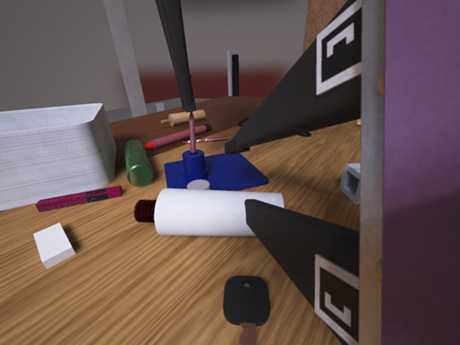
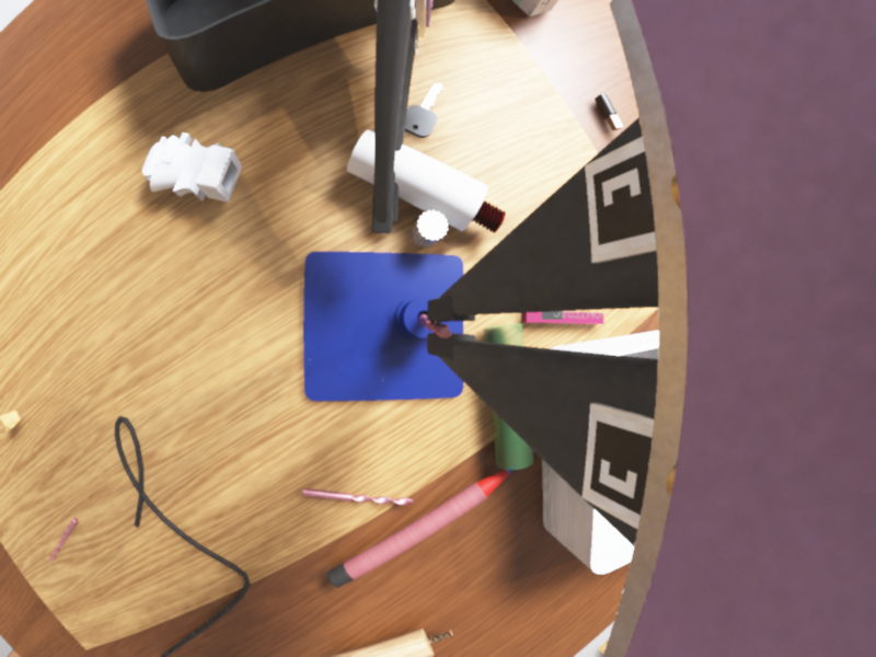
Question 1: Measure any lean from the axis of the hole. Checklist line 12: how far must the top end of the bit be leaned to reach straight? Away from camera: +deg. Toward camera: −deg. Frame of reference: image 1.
-5.7°

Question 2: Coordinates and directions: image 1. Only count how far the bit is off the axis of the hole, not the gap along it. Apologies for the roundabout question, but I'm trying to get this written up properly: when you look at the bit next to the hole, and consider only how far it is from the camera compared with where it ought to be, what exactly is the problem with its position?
It's too far from the camera

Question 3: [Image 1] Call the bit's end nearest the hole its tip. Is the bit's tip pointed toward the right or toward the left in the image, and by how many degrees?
Toward the left, 4.0°
